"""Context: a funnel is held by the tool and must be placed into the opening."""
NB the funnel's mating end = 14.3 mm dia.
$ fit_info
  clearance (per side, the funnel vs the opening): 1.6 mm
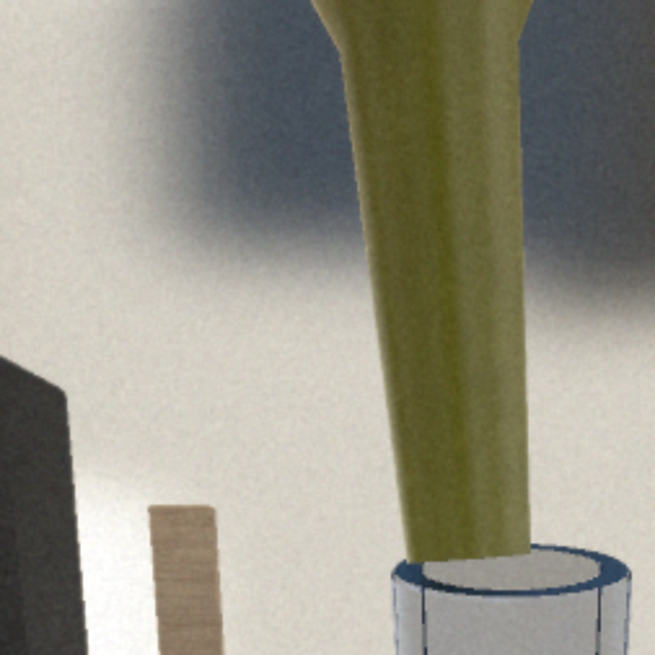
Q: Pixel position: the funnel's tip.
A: (468, 558)
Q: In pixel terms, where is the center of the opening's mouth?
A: (511, 567)
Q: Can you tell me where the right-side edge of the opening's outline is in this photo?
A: (602, 567)
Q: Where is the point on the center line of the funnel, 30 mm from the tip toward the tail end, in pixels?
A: (439, 178)
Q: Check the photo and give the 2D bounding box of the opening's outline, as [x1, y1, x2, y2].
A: [420, 548, 602, 589]
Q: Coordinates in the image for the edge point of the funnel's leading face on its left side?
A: (406, 562)
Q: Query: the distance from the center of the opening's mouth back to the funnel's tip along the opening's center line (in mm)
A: 2 mm
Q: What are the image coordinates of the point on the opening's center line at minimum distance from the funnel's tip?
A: (511, 546)
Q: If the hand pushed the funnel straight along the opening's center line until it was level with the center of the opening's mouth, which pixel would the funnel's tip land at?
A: (469, 579)
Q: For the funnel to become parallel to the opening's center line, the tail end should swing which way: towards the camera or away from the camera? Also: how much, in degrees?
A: Towards, 10.8°
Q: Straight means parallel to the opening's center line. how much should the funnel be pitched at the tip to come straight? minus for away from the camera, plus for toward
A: -10.8°
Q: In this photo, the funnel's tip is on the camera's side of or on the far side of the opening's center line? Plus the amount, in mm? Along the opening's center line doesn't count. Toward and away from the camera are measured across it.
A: Camera's side, 5 mm
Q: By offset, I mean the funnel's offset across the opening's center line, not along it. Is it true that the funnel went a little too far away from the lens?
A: No
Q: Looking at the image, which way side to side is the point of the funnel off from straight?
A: Right
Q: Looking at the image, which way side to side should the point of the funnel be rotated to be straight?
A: Left
